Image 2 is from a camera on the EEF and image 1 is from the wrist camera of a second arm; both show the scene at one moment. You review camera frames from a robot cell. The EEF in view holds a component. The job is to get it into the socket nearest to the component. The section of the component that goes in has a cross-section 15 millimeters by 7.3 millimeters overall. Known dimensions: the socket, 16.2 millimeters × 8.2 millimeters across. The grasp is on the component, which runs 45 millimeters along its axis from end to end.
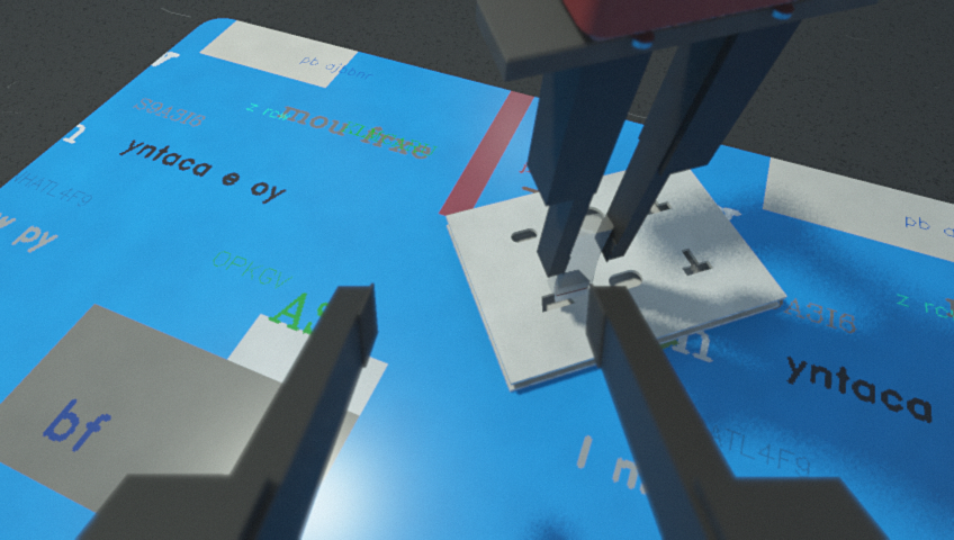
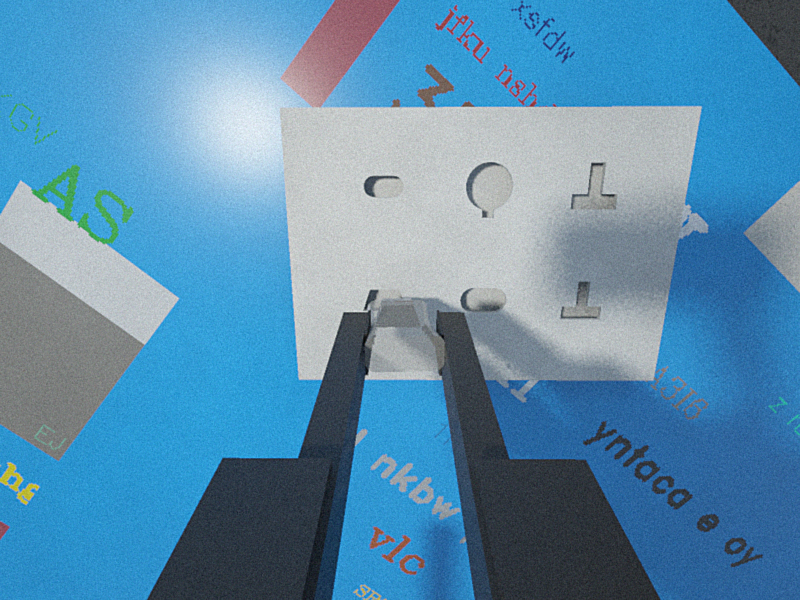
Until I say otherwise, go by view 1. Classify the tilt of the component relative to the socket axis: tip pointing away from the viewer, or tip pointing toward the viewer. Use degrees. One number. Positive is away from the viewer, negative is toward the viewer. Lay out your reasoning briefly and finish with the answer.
Tip at [566, 292]
30 mm back along its center line: [580, 249]
If it were straight, that would be at [576, 252]
The difference has a component of 3.8 px away from the viewer
At about 1.95 px/mm, that's 3.8 / 1.95 = 1.9 mm
Its tail end leans asin(1.9 / 30) = 4° that way, so its tip points toward the viewer
Final answer: -4
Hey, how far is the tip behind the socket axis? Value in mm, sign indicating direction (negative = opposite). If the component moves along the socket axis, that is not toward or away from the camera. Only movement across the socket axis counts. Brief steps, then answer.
View 1: tip at [566, 292], socket at [555, 300]
View 2: tip at [396, 308], socket at [384, 300]
Let g be the gap along the axis, d the offset away from view 1's camera, and s the offset to the right in view 1
s ≈ 4.2 mm
In view 1 it looks 4.7 mm out along the axis: 0.53 g + 0.85 d - 0.01 s = 4.7
In view 2 it looks 2.0 mm out along the axis: 0.27 g - 0.88 d + 0.4 s = 2.0
Solving: g = 6.4 mm, d = 1.6 mm
Final answer: 1.6
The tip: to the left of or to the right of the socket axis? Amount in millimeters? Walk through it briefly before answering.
Tip at [566, 292], socket at [555, 300]
Gap along the axis ≈ 6.4 mm
Pushed straight in, it lands at [565, 299]
Its miss has a component of 9.3 px to the right
Scale that way ≈ 2.2 px/mm
Offset = 9.3 / 2.2 = 4.2 mm
Final answer: right, 4.2 mm
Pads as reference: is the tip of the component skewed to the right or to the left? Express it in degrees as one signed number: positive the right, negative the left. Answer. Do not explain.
-4
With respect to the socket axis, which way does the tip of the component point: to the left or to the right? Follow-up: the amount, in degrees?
left, 2°
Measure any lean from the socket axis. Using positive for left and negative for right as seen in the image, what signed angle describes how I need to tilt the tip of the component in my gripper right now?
-2°
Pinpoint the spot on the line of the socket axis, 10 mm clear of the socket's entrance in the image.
[557, 288]
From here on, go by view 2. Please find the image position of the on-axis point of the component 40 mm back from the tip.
[403, 347]
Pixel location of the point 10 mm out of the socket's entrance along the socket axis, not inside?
[383, 308]
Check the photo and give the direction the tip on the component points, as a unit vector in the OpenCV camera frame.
[-0.06, -0.24, 0.97]
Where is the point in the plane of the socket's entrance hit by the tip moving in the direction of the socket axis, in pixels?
[396, 303]
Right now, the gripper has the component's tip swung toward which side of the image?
Left
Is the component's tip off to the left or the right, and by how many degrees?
The left, 4°
